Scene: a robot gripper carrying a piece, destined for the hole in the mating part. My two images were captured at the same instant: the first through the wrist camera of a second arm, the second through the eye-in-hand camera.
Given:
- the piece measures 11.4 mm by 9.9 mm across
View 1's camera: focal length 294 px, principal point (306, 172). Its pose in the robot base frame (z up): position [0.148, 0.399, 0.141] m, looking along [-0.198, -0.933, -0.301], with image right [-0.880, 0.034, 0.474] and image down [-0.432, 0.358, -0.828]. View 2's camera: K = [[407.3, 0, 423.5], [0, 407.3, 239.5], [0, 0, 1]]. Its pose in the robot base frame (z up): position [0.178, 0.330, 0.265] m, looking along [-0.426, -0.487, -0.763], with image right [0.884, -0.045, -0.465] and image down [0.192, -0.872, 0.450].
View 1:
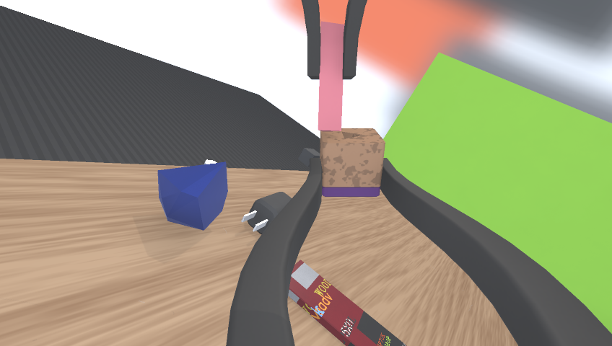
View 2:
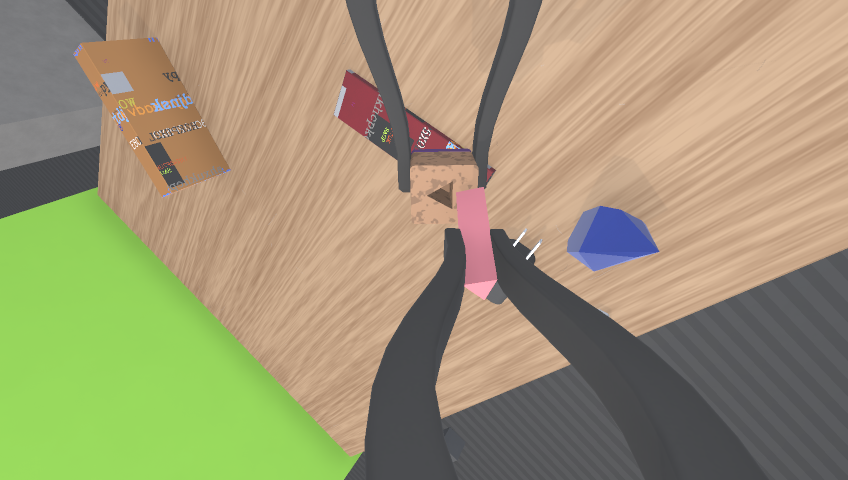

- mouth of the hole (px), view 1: (350, 135)
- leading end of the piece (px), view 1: (327, 130)
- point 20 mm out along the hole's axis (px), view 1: (353, 92)
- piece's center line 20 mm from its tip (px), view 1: (328, 87)
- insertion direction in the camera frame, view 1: [0.00, 0.92, 0.40]
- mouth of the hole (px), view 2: (444, 195)
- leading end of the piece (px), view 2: (471, 195)
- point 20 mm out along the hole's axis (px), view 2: (446, 214)
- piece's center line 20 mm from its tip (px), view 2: (474, 229)
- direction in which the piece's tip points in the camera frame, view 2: [0.01, -0.71, 0.70]
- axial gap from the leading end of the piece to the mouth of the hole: 0.2 cm
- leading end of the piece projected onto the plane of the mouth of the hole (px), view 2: (470, 193)
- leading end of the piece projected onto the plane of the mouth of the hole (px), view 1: (327, 135)
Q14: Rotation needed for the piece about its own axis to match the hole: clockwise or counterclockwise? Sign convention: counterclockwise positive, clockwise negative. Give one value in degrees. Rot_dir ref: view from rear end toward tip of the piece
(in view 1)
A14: 16
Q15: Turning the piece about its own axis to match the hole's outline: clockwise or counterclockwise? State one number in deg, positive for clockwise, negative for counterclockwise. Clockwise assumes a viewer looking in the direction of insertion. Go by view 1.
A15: -16
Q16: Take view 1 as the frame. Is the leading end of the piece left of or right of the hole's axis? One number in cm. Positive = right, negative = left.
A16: -1.1
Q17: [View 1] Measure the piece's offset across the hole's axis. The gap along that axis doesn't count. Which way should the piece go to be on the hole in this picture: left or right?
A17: right
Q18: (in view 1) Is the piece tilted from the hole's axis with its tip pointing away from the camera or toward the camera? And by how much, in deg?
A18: toward, 19°
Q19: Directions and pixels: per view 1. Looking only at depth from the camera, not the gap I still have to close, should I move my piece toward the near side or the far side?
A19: Toward the far side.
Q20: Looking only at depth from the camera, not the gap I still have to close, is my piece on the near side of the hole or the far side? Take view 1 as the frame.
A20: It's on the near side.
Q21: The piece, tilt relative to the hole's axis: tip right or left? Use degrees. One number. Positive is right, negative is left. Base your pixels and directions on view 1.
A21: 1
